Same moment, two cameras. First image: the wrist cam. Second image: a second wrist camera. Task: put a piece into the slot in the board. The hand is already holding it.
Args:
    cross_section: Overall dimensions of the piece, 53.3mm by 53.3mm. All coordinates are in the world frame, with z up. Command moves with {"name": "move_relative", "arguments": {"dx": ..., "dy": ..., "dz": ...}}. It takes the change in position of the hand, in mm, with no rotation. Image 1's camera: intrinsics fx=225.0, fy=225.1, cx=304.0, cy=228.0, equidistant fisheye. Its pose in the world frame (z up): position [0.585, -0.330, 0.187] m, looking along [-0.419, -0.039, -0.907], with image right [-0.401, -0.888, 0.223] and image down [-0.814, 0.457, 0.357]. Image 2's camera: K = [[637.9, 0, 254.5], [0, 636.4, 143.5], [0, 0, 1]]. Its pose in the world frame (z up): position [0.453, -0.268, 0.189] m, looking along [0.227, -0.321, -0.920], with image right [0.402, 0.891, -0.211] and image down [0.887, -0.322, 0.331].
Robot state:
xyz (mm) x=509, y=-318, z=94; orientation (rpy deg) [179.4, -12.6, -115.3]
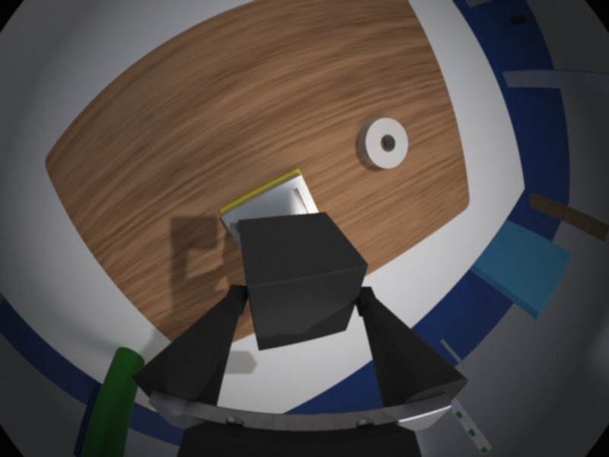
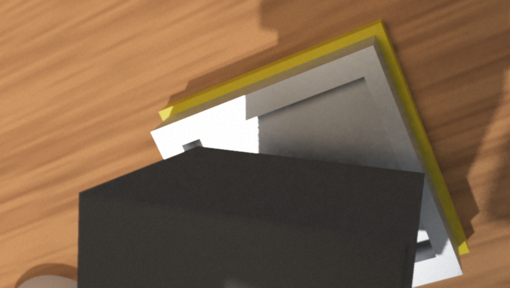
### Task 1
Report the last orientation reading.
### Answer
[179.4, -12.6, -115.3]
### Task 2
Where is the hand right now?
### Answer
x=509, y=-318, z=94
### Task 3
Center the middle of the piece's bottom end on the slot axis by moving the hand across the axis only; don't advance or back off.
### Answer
{"name": "move_relative", "arguments": {"dx": -3, "dy": -1, "dz": 0}}
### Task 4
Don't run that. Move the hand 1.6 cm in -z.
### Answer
{"name": "move_relative", "arguments": {"dx": 0, "dy": 0, "dz": -16}}
